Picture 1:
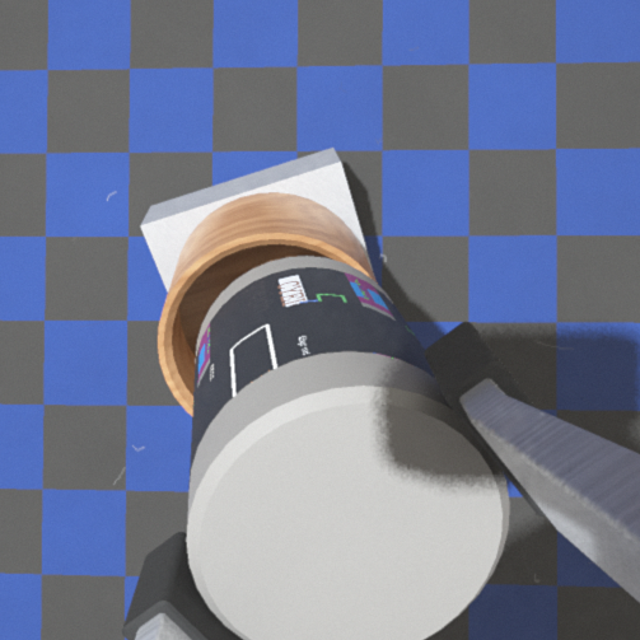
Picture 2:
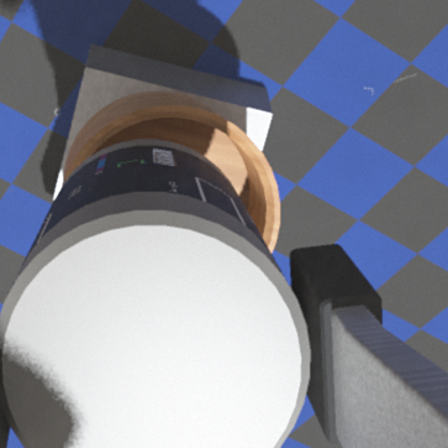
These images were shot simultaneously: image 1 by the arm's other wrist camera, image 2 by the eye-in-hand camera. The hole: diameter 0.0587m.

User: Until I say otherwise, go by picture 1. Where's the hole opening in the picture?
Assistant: [276, 345]

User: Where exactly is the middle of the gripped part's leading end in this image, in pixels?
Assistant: [301, 354]

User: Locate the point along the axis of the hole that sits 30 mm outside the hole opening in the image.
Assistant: [279, 396]

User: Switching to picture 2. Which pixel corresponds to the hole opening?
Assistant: [169, 217]

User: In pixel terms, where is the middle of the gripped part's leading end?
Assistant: [147, 236]

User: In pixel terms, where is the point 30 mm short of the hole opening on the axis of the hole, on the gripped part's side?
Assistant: [181, 247]

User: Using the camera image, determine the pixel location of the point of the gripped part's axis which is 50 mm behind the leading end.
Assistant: [149, 305]

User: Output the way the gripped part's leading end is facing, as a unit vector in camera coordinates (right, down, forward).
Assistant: [0.03, -0.17, 0.98]

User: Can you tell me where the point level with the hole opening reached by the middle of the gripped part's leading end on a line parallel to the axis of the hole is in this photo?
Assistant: [142, 220]

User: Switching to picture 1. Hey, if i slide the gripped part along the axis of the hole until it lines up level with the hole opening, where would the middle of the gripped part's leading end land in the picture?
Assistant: [298, 329]

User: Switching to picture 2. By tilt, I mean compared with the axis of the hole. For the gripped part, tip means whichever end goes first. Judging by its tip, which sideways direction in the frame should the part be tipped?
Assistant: Left

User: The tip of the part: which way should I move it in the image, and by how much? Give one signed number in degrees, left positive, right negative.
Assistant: 4°

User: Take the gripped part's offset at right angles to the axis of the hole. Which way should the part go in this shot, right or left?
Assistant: It should go right.
